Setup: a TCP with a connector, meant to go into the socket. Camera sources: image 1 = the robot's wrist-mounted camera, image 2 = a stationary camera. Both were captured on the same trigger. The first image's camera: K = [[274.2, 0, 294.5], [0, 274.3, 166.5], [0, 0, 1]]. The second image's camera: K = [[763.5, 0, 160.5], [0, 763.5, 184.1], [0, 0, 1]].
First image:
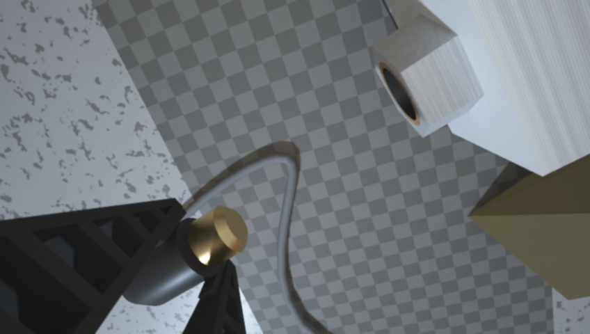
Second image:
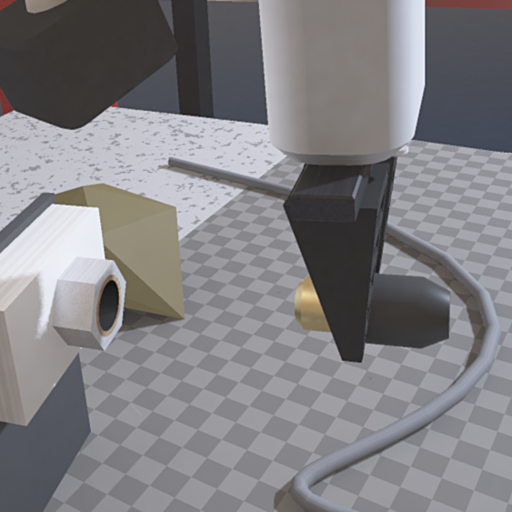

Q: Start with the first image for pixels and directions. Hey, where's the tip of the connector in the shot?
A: (237,224)
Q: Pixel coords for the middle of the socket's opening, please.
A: (399,94)
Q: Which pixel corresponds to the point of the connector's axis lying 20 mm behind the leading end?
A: (186,254)
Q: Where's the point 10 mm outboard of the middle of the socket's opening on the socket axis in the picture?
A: (365,115)
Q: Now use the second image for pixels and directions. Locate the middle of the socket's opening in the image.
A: (109,305)
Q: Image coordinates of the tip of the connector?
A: (298,302)
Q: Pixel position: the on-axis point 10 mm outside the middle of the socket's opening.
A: (138,309)
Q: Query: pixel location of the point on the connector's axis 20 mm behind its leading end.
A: (369,308)
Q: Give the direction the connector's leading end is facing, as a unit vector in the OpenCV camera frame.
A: [-0.93, -0.02, 0.37]
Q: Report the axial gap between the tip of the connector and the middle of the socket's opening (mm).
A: 58.1
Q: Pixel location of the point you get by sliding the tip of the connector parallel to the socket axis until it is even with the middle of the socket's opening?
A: (114,280)
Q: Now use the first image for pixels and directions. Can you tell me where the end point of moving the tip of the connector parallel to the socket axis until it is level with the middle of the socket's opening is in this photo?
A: (416,116)
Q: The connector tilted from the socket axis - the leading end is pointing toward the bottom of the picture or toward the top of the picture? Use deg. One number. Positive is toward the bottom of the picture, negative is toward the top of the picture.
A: 0
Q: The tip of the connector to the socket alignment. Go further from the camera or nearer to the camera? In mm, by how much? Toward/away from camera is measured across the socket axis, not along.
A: 3.6 mm further
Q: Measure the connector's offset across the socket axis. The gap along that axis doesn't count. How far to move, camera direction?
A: 3.6 mm away from the camera.
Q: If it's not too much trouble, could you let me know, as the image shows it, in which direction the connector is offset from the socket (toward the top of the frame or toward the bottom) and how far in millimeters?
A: Toward the bottom of the frame, 7.2 mm
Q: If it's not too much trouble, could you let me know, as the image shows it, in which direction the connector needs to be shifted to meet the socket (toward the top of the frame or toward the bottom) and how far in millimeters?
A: Toward the top of the frame, 7.2 mm
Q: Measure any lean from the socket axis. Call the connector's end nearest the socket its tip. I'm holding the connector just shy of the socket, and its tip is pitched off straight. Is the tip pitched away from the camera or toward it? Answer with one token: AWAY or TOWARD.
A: AWAY
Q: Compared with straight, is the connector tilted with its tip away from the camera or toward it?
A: It's tilted with its tip away from the camera.
